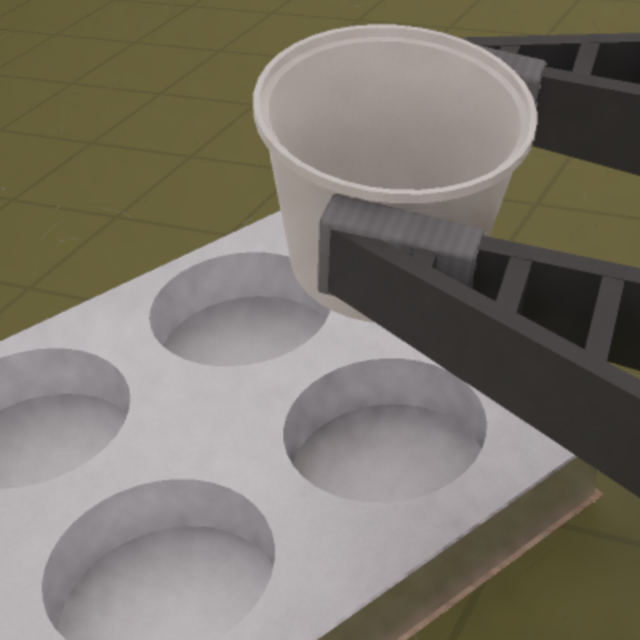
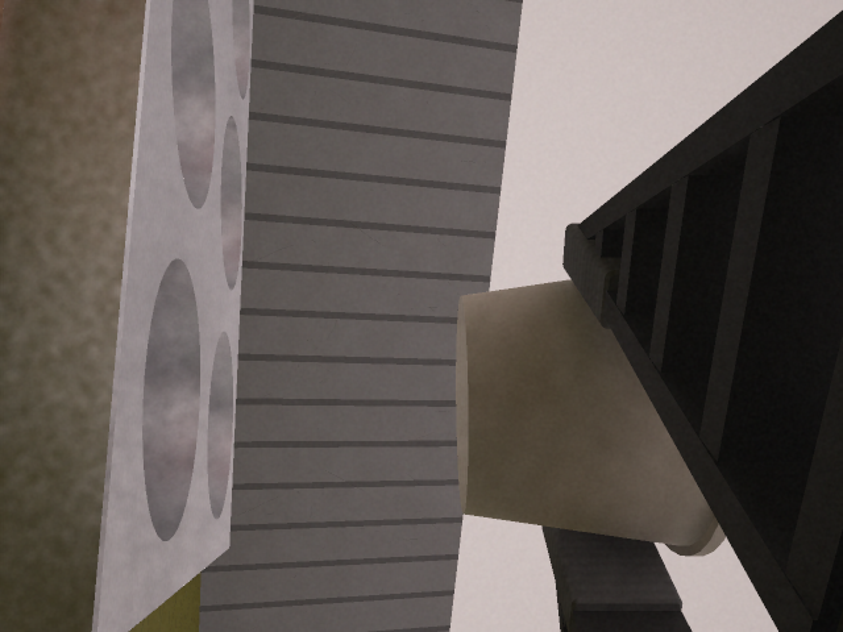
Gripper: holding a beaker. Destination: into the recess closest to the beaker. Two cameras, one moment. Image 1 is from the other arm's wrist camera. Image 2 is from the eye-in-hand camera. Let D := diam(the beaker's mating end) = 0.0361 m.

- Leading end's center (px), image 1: (384, 256)
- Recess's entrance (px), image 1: (385, 425)
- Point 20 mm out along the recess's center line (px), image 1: (380, 356)
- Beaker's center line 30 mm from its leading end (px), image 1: (394, 133)
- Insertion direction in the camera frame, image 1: [0.01, 0.79, 0.61]
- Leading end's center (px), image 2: (461, 402)
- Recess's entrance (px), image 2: (177, 396)
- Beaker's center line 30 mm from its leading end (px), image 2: (639, 401)
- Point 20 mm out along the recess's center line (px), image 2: (303, 396)
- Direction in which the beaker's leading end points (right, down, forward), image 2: [-1.00, 0.00, 0.00]
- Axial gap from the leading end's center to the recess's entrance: 46.2 mm
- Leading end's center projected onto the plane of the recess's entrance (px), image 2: (174, 403)
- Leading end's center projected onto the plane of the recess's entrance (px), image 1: (394, 426)
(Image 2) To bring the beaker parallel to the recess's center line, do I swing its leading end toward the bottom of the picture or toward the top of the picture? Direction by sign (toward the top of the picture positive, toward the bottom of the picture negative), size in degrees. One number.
0
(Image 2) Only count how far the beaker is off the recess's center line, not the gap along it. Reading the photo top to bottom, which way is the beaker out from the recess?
Toward the bottom
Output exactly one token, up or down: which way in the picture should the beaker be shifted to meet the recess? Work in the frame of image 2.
up
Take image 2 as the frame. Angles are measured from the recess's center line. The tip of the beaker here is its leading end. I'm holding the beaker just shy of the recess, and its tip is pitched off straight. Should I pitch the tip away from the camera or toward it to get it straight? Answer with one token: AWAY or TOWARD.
TOWARD
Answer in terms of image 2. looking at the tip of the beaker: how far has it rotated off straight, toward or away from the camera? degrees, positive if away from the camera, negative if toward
+9°
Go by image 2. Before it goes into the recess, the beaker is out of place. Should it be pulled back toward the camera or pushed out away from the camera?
Pushed out
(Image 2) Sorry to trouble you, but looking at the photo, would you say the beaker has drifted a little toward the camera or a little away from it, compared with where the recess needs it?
toward
